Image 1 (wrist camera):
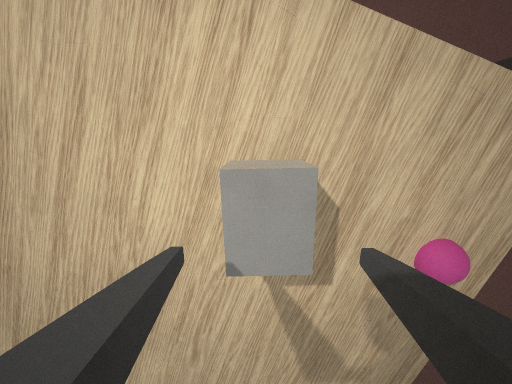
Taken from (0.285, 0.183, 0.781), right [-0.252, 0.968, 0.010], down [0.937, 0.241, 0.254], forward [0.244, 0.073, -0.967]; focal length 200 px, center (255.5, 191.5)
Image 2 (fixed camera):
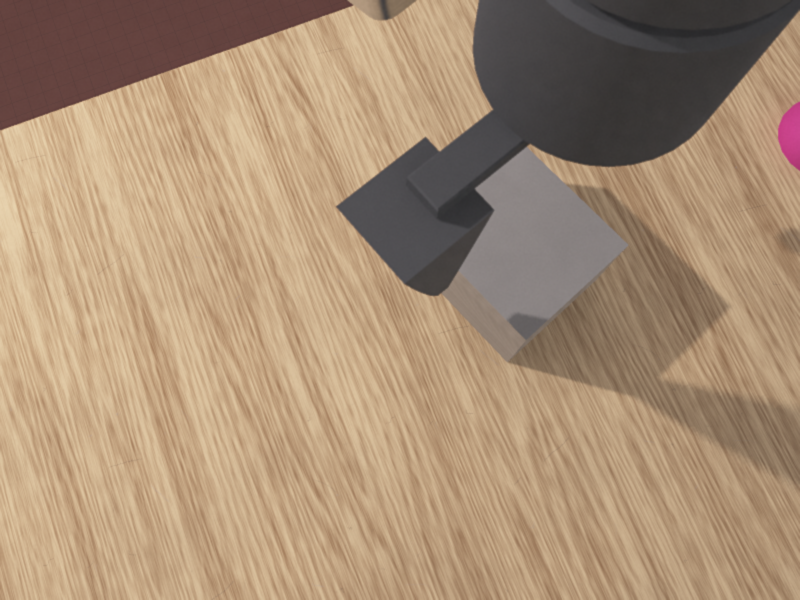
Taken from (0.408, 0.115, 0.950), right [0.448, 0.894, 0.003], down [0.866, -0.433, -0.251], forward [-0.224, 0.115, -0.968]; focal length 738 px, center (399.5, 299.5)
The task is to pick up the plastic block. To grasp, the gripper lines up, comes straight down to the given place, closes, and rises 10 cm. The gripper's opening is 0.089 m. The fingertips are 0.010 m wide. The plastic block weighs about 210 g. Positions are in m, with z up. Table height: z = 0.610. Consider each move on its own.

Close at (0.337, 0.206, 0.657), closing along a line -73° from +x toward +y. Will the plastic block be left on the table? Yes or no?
No

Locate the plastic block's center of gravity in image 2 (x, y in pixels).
(505, 247)

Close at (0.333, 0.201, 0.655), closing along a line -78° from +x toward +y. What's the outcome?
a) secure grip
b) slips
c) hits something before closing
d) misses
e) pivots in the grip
a

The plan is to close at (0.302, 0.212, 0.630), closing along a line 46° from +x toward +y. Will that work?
No
